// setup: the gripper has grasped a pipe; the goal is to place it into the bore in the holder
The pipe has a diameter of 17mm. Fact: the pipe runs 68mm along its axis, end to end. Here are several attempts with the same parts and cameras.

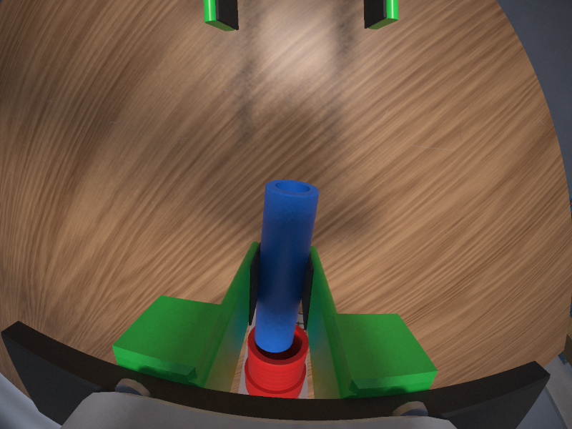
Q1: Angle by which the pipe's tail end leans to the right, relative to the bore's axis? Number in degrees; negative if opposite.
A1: 1.6

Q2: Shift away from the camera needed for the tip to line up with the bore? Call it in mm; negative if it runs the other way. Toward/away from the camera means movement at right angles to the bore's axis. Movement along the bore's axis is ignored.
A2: 1.3
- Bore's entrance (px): (278, 340)
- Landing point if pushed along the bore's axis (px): (273, 342)

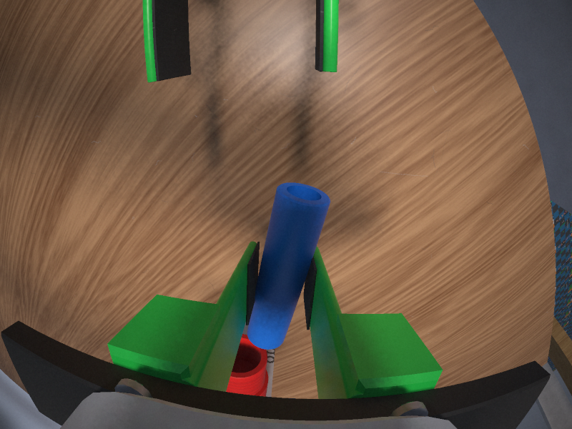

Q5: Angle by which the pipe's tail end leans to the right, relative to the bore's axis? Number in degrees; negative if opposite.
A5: 5.8
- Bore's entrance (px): (239, 354)
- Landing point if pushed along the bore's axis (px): (263, 356)

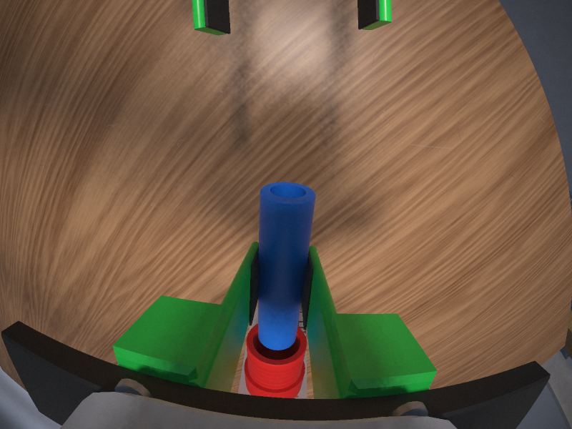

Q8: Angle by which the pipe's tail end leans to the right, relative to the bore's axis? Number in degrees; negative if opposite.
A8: 0.0

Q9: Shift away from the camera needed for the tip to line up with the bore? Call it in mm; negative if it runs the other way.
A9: 0.0
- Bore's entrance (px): (276, 340)
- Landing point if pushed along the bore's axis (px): (276, 340)

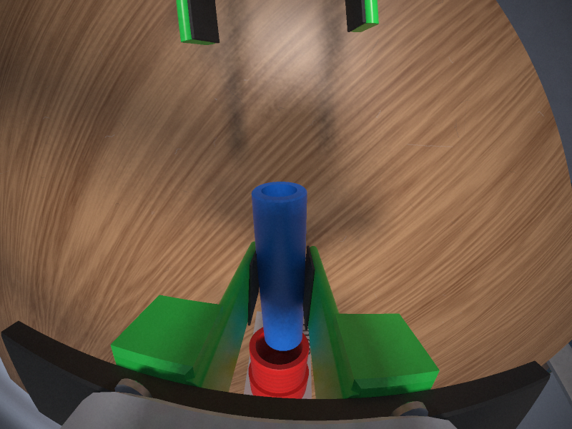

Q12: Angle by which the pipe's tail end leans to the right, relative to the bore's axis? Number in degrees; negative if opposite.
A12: -2.5

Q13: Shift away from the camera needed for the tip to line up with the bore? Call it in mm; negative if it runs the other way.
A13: -0.7
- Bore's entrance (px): (279, 345)
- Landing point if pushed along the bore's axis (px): (283, 344)

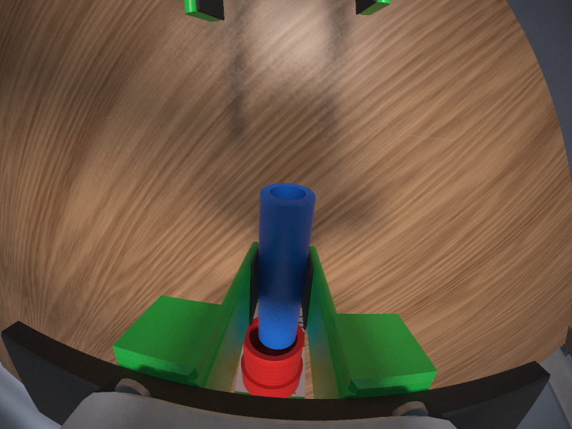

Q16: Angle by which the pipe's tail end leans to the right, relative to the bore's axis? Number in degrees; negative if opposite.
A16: 0.0

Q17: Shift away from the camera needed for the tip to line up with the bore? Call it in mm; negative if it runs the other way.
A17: -1.0
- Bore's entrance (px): (273, 335)
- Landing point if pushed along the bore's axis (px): (277, 334)

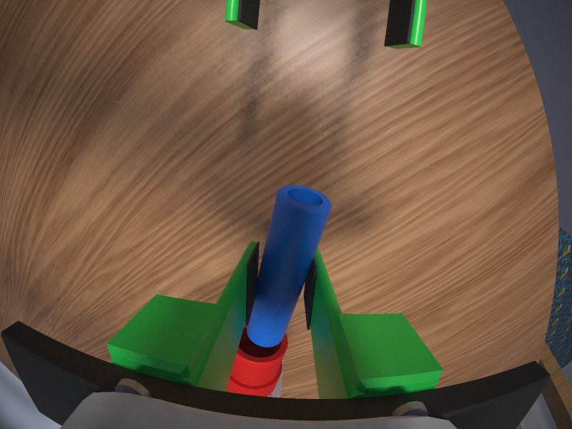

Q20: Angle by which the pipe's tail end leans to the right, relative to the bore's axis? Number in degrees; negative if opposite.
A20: 1.4

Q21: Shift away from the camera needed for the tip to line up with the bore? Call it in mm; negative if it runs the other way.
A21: -0.7
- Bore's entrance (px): (258, 338)
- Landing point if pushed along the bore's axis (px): (263, 338)

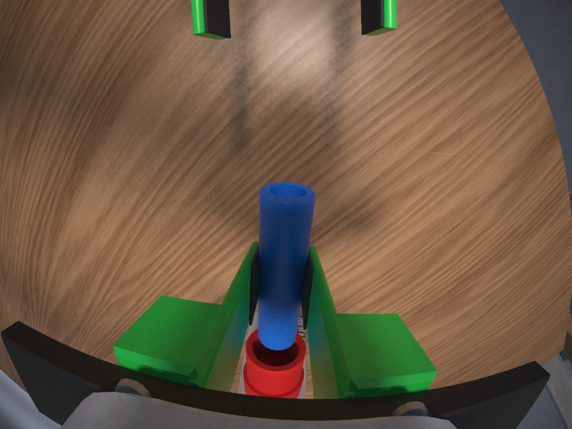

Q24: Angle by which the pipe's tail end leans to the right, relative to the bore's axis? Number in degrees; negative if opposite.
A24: -0.4

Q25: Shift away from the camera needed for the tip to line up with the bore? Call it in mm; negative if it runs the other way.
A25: -2.3
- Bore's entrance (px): (275, 346)
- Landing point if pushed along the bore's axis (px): (276, 343)

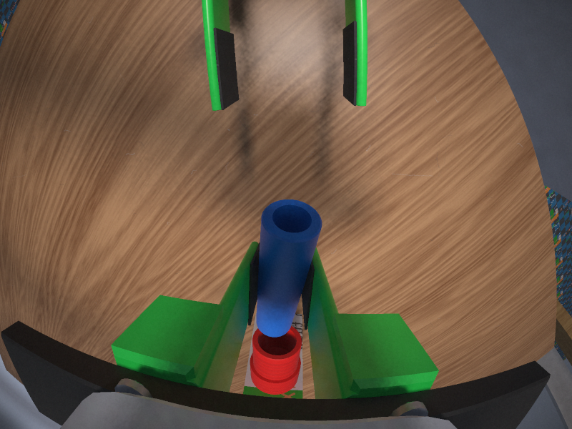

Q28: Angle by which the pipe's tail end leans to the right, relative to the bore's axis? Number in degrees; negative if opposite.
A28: 2.9

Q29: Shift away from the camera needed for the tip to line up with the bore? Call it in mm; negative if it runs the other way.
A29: 7.9
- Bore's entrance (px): (277, 339)
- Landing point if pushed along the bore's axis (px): (272, 350)
